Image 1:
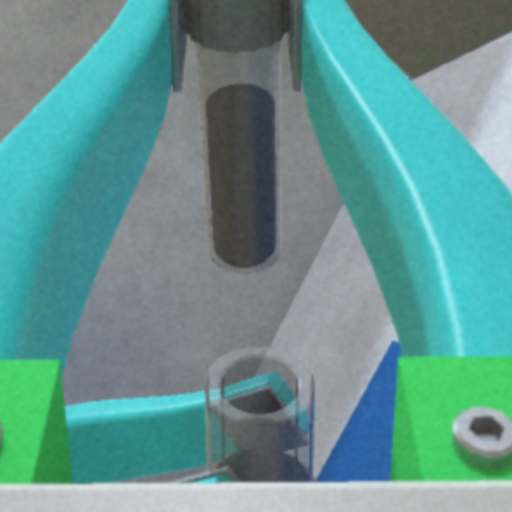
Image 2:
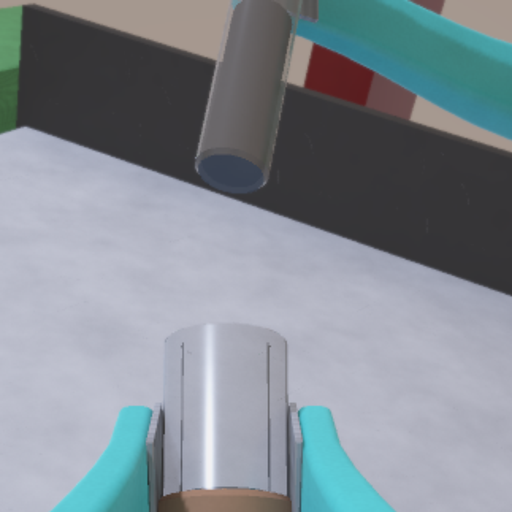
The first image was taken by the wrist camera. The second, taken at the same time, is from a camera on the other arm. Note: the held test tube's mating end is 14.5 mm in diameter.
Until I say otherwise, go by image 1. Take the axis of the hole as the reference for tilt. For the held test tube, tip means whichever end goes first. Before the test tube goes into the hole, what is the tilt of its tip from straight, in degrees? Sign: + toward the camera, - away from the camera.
-11°
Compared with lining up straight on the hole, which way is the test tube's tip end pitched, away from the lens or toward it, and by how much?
Away from the lens, 11°
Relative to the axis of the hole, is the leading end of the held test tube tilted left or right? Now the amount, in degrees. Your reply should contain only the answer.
1 degree right
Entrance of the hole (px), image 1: (259, 383)
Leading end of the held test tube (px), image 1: (244, 249)
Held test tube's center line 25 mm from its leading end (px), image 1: (241, 152)
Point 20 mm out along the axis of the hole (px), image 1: (259, 305)
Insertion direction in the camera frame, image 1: [0.01, 0.93, 0.38]
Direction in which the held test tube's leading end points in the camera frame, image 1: [0.03, 0.84, 0.54]
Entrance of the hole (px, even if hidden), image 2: (225, 343)
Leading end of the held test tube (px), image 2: (230, 174)
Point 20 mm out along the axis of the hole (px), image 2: (225, 245)
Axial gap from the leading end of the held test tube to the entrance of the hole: 33.5 mm
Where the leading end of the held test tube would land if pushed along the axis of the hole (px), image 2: (230, 338)
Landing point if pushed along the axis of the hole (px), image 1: (246, 383)
